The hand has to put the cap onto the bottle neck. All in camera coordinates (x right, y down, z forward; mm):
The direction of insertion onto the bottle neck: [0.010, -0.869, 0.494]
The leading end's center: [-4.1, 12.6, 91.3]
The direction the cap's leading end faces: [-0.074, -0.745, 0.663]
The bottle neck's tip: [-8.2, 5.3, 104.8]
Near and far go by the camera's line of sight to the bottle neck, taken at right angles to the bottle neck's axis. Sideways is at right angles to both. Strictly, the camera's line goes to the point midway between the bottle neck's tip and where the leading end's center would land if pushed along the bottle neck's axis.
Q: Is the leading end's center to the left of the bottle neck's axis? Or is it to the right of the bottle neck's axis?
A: right
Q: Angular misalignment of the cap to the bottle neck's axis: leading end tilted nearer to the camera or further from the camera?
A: further
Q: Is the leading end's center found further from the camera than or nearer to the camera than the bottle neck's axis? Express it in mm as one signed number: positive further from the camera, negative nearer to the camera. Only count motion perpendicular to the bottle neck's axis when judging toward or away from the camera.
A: -8
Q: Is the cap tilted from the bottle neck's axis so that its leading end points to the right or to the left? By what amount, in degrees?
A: left, 3.9 degrees
